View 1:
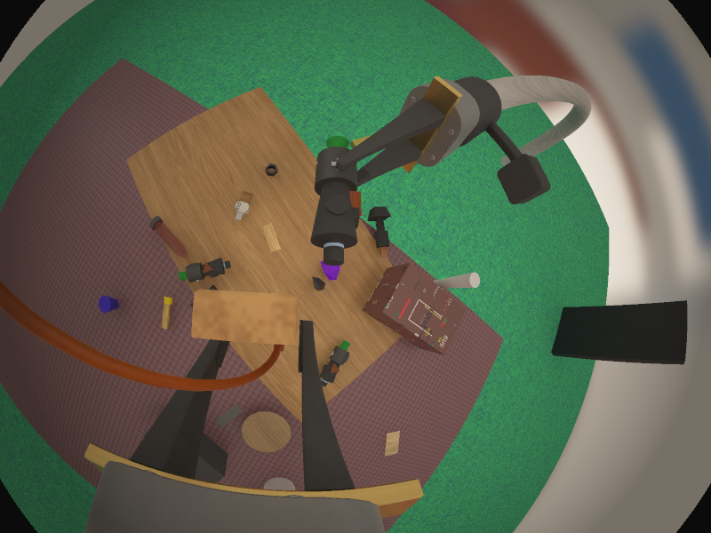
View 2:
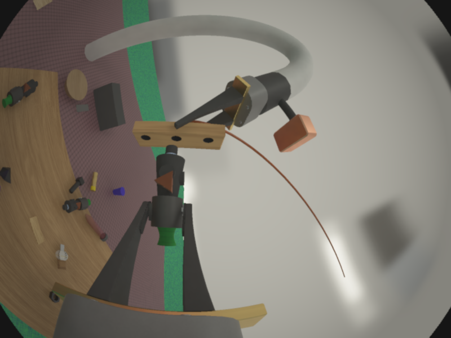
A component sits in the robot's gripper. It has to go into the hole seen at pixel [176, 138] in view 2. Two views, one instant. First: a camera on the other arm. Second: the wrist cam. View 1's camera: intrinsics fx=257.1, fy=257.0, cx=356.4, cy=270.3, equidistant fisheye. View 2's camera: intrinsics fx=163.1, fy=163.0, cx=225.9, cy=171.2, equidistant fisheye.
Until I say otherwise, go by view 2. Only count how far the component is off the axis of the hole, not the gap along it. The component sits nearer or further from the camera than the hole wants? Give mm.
Nearer, 28 mm.
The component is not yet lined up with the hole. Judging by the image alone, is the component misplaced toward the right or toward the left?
Toward the left
